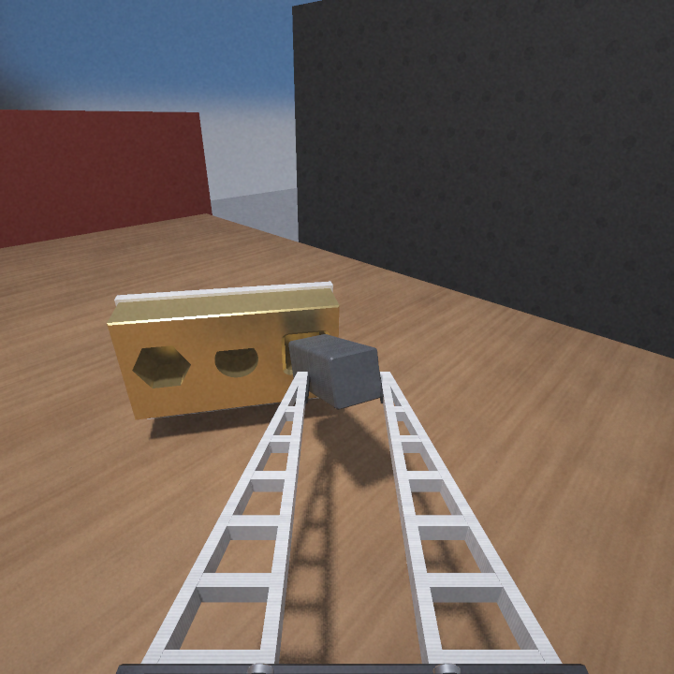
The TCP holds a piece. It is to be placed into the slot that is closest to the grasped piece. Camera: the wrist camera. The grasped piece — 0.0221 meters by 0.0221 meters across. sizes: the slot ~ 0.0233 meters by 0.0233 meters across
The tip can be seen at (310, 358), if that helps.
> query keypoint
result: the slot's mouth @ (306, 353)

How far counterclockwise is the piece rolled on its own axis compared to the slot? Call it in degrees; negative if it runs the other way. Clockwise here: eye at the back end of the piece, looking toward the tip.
1
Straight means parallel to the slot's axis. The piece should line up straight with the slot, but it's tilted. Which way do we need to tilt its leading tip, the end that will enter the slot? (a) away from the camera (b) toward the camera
b
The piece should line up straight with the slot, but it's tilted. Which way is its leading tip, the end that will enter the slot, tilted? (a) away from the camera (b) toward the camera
a
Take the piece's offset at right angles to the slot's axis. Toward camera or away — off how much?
7 mm toward the camera.
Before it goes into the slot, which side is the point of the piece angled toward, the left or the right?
It's angled toward the left.
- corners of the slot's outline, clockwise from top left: (284, 336), (326, 333), (326, 367), (286, 372)
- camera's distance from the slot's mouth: 22.7 cm
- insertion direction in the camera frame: [-0.22, -0.48, 0.85]
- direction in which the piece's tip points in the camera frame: [-0.43, -0.12, 0.89]
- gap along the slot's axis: 18 mm
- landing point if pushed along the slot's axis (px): (305, 341)
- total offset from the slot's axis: 8 mm
